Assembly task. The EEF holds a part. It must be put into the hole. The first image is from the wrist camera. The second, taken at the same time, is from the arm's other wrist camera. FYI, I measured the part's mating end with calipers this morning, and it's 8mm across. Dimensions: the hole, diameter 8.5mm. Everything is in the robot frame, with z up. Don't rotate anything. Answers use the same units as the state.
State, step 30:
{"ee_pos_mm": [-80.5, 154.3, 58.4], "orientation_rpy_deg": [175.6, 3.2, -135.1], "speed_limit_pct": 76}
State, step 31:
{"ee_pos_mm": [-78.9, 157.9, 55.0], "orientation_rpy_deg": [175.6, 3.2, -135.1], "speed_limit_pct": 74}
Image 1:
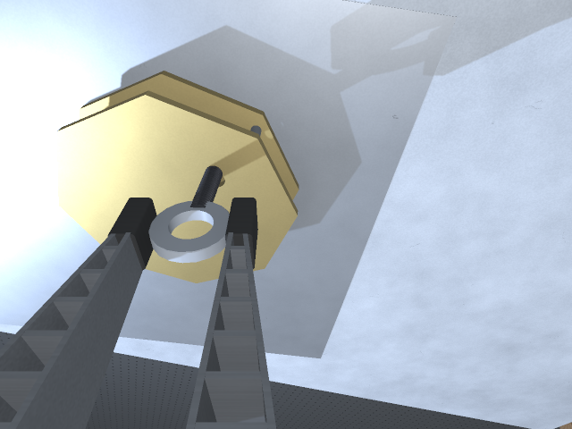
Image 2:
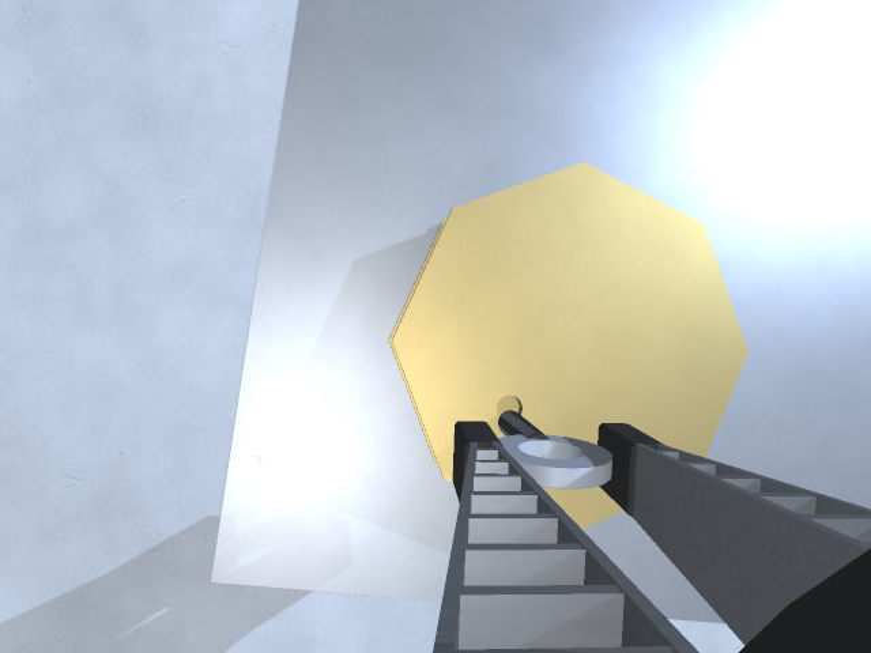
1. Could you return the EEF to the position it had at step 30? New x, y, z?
[-80.5, 154.3, 58.4]
